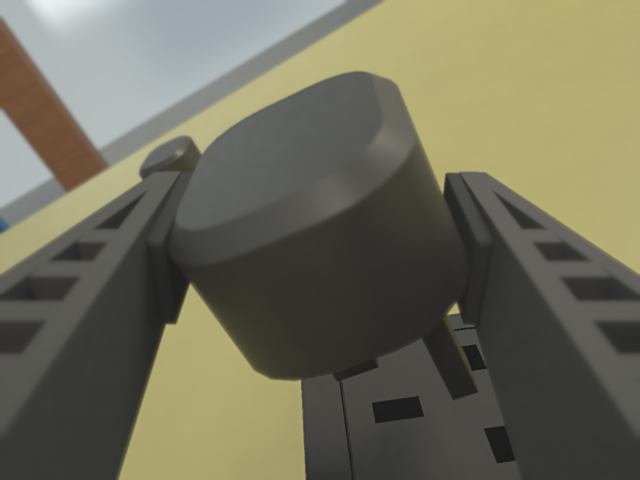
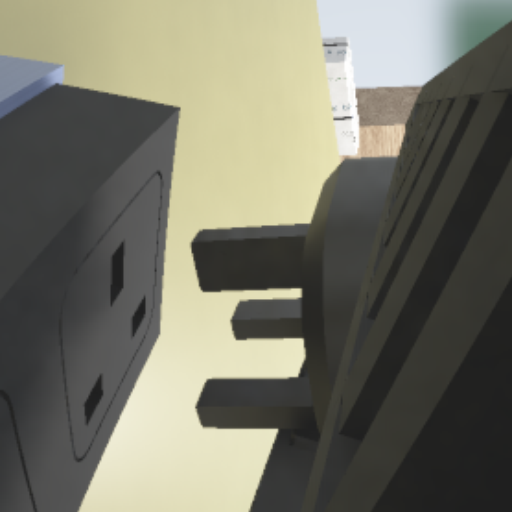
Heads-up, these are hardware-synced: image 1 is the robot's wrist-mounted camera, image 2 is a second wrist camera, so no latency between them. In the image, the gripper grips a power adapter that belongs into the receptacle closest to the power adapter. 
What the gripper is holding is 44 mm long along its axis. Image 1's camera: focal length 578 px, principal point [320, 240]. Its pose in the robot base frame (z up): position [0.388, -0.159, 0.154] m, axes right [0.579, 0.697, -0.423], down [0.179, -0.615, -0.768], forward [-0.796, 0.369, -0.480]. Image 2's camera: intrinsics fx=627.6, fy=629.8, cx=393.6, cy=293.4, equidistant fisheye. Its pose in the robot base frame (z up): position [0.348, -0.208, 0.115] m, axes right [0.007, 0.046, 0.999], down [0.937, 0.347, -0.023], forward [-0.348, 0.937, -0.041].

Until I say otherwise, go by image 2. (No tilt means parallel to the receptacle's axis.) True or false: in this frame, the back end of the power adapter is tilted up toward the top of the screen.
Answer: True
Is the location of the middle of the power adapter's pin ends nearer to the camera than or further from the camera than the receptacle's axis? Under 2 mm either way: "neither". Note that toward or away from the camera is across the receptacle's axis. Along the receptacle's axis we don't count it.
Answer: nearer
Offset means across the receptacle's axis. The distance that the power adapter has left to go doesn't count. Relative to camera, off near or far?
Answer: Near
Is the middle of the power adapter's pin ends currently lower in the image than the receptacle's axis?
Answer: no
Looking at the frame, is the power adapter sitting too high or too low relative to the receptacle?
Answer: Too high
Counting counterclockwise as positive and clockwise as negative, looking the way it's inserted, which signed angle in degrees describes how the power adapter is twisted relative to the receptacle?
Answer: -3.7°
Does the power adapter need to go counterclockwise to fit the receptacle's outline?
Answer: Yes
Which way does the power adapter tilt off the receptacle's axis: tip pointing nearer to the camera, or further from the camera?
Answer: further
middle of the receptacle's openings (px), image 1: [436, 403]
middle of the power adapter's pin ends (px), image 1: [397, 354]
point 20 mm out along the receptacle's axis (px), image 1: [433, 322]
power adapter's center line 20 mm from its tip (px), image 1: [350, 269]
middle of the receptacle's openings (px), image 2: [117, 311]
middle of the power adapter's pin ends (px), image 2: [207, 306]
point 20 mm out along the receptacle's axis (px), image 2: [234, 341]
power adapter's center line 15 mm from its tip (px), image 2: [305, 302]
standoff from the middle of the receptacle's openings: 15.4 mm
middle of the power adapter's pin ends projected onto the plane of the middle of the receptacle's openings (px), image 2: [113, 282]
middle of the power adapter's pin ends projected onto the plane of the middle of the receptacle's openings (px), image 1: [402, 415]
